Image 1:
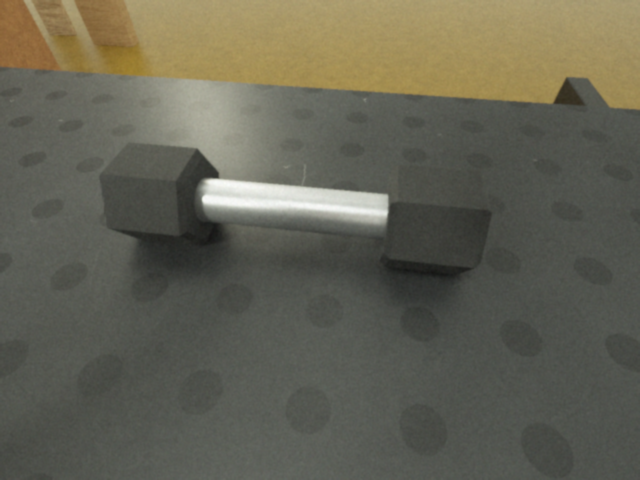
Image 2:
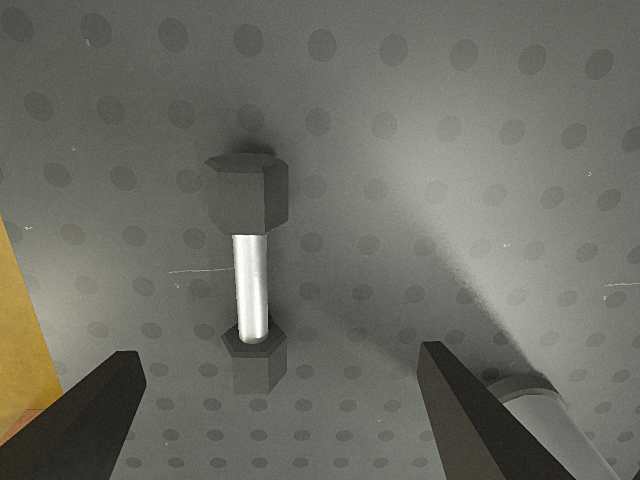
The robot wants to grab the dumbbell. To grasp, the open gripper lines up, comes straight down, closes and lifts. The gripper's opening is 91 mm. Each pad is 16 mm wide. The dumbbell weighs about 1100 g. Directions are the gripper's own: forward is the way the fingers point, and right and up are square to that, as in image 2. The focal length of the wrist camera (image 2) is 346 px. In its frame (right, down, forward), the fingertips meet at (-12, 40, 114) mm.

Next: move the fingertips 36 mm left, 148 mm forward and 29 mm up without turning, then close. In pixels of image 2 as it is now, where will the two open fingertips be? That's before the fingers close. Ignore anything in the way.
(172, 171) and (307, 169)

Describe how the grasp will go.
It swings in the fingers, since they grip too far from its center of mass.

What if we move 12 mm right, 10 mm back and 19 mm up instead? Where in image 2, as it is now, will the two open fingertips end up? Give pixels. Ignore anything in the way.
(155, 339) and (477, 330)

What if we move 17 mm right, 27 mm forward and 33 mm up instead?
(202, 239) and (452, 234)

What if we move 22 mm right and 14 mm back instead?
(197, 400) and (504, 389)
